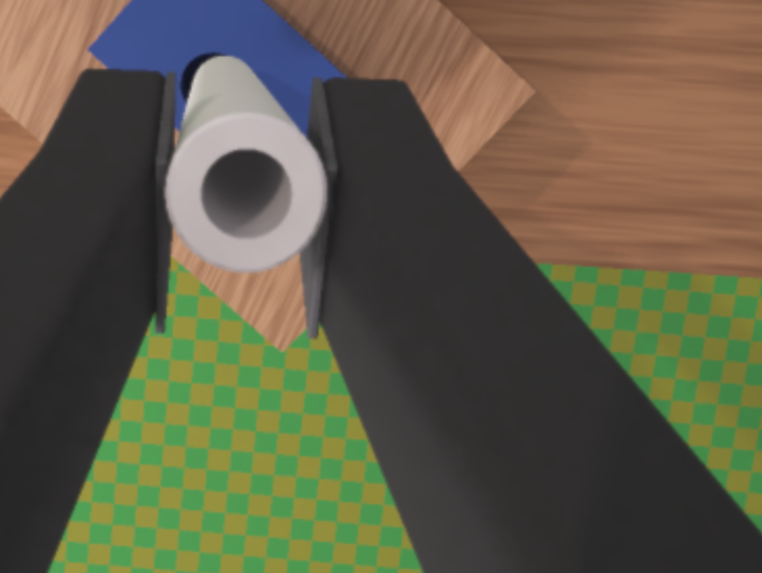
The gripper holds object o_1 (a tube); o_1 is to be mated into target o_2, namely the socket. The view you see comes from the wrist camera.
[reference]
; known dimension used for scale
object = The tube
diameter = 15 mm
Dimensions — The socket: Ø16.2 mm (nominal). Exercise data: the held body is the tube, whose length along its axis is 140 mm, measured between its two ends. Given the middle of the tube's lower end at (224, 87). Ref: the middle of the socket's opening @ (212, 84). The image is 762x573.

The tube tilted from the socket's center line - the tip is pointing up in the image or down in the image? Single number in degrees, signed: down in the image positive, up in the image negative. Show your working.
Tip at (224, 87)
50 mm back along its center line: (228, 106)
If it were straight, that would be at (227, 127)
The difference has a component of 20.4 px up in the image
At about 5.37 px/mm, that's 20.4 / 5.37 = 3.8 mm
Its rear end leans asin(3.8 / 50) = 4° that way, so its tip points down in the image
=> 4
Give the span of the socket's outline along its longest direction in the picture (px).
65
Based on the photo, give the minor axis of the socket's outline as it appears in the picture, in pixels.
64
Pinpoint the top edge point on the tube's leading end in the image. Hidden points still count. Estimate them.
(224, 55)
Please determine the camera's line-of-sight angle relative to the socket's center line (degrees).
8
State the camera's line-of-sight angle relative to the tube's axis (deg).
4
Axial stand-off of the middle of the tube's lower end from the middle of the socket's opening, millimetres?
Can't tell exactly from nearly end-on: roughly 0 to 19 mm. A look from the side would settle it.
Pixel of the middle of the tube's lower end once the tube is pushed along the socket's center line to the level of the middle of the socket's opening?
(224, 79)
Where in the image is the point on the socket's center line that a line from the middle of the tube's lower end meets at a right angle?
(212, 93)
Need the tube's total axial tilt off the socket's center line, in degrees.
4
